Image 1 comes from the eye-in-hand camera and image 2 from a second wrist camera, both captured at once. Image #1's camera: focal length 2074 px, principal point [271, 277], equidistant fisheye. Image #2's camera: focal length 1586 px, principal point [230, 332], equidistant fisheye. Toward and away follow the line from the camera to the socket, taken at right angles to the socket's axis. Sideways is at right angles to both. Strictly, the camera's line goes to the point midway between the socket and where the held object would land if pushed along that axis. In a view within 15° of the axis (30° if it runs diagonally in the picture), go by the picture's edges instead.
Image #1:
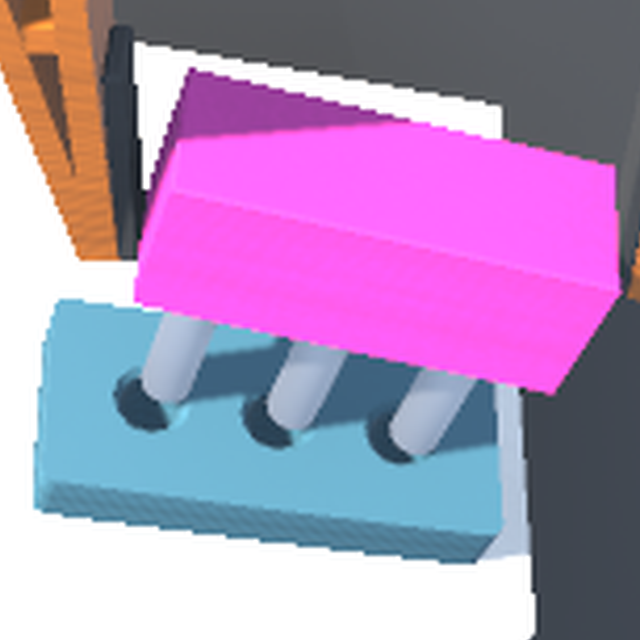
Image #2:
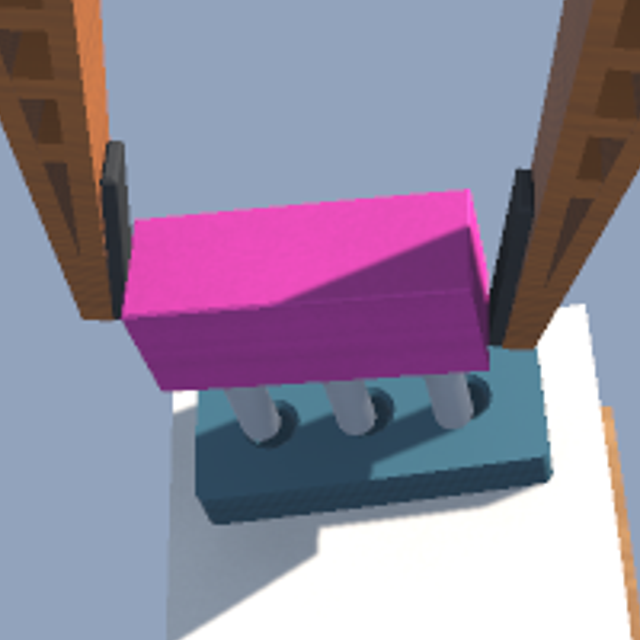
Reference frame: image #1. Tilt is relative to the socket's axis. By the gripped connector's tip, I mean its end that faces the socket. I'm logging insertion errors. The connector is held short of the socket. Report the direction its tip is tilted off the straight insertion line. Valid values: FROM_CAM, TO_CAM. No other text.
TO_CAM
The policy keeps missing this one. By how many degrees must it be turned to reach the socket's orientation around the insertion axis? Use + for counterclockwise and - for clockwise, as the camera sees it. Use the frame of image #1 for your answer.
5°
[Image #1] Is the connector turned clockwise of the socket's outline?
Yes.
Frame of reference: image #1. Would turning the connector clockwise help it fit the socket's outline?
No.
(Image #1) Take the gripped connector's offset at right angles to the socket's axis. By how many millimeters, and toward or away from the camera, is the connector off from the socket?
1.4 mm away from the camera.
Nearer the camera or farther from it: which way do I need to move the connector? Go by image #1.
Nearer the camera.
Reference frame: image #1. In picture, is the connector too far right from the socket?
Yes
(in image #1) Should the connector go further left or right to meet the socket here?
left
